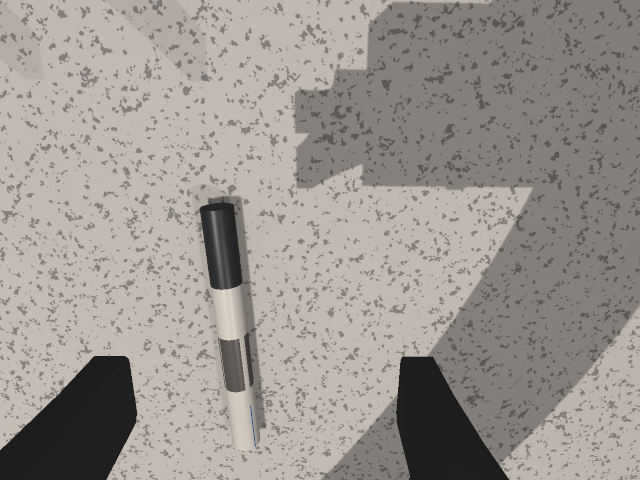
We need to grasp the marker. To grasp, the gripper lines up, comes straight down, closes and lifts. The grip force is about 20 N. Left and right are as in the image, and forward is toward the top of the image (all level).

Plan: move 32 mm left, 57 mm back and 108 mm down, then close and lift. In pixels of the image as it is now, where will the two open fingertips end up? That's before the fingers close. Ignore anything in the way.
(170, 346) and (289, 346)

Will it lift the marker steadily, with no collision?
No

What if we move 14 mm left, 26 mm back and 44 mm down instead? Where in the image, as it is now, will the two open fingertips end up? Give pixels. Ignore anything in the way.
(152, 370) and (328, 370)

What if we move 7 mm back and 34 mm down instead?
(180, 332) and (375, 333)
